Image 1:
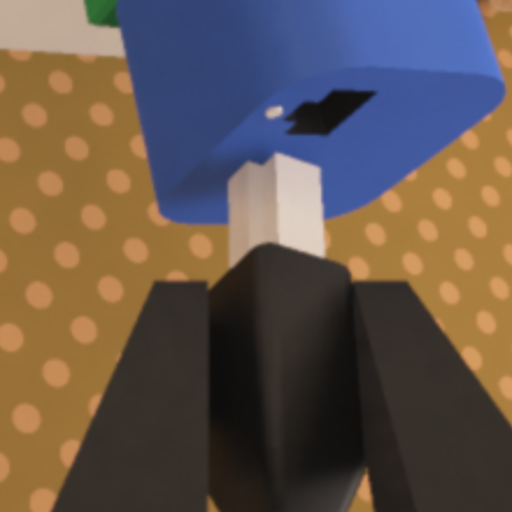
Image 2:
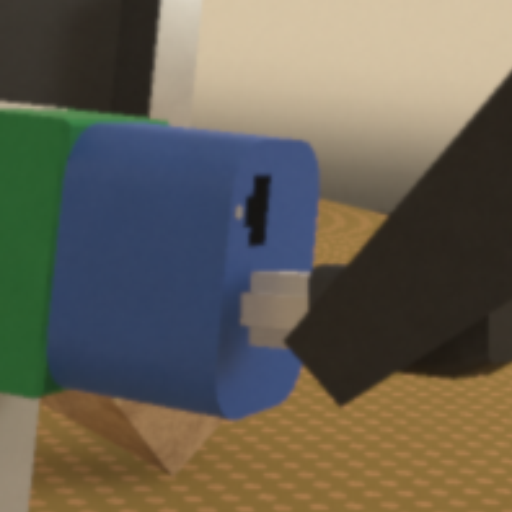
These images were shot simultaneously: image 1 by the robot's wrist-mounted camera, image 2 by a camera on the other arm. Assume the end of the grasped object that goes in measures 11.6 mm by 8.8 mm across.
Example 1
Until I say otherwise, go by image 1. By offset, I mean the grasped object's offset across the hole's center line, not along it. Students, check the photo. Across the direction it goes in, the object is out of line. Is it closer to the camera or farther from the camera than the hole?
Farther

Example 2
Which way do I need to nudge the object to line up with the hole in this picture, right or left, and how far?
Right, 9.1 mm

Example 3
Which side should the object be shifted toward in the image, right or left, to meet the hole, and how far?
Right, 9.1 mm

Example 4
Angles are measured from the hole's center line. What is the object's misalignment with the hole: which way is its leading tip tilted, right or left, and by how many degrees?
Right, 10 degrees

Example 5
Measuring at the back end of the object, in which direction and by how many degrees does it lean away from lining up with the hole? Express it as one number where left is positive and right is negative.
+10°

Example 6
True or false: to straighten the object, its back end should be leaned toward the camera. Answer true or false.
false

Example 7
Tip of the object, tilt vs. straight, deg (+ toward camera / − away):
-15°

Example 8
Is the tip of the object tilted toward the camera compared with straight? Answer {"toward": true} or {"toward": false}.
{"toward": false}
